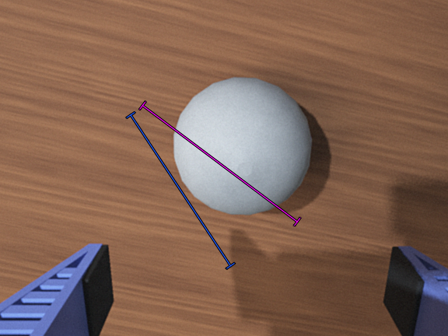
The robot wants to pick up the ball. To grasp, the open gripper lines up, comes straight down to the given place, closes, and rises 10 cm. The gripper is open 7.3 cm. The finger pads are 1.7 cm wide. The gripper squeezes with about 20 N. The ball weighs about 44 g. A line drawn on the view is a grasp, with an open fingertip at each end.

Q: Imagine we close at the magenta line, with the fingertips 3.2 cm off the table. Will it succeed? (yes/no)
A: yes
